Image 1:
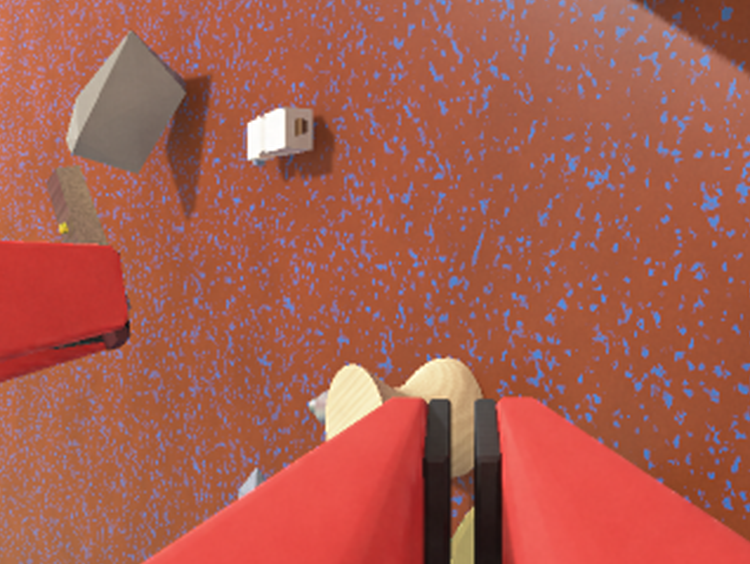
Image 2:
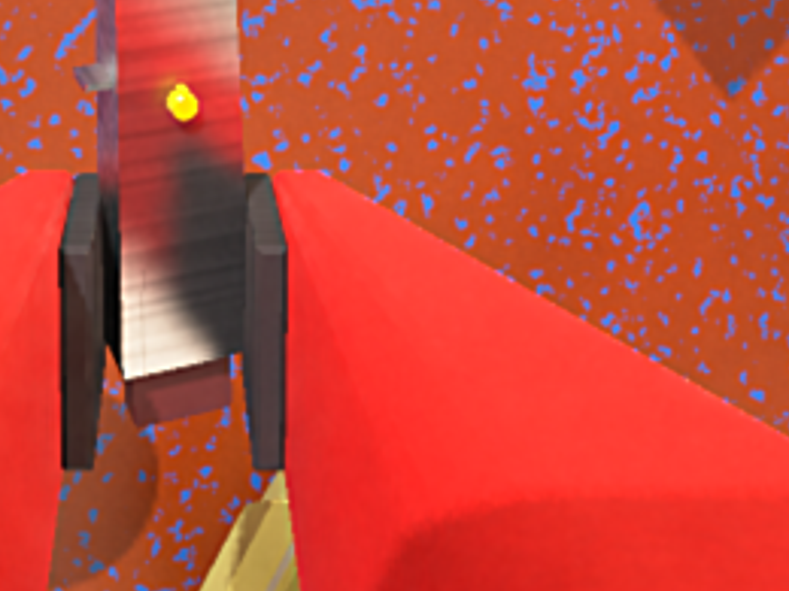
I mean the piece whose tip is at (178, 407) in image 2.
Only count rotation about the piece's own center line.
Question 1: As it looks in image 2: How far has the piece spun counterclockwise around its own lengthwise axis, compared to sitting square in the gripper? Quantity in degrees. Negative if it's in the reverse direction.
+18
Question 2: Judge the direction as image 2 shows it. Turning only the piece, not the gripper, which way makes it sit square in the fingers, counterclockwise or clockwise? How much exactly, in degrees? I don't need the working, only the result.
clockwise, 18°
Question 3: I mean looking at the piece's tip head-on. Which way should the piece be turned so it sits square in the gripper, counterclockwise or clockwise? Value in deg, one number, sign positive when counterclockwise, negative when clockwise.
+18
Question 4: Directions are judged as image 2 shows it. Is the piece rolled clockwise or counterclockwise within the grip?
counterclockwise
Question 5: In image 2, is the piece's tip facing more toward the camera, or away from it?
away
